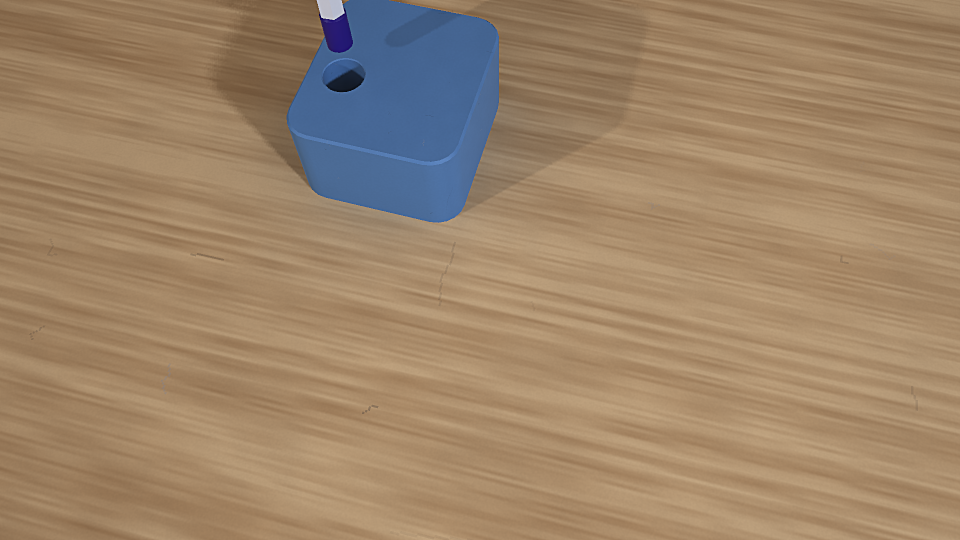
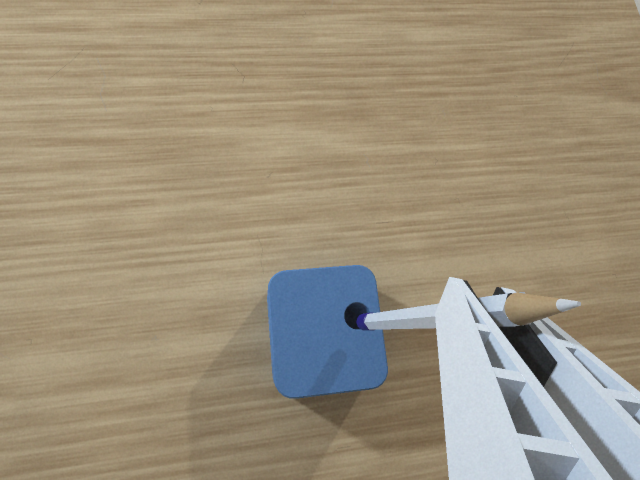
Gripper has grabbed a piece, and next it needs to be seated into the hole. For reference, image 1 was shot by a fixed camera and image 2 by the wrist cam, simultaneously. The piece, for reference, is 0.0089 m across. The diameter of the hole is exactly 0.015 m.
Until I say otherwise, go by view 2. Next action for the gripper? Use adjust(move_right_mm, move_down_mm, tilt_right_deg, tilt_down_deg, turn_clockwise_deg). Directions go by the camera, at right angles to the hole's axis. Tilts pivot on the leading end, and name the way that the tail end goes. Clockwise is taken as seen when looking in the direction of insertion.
adjust(-1.3, -4.1, -3, -3, 0)
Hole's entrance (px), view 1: x=343, y=74
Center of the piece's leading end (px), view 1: x=340, y=45
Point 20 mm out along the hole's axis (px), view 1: x=333, y=33
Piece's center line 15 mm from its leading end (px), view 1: x=331, y=11
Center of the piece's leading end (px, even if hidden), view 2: x=364, y=322
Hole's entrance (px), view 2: x=357, y=316
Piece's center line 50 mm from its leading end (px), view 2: x=397, y=319
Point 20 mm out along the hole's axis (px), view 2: x=366, y=312
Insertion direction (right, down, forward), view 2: [-0.13, 0.26, 0.96]
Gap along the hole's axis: 1.00 cm
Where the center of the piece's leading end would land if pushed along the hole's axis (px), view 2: x=360, y=323
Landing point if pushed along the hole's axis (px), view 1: x=345, y=65

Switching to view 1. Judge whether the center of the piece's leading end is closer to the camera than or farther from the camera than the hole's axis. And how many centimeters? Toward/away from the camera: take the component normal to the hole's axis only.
Farther, 0.40 cm
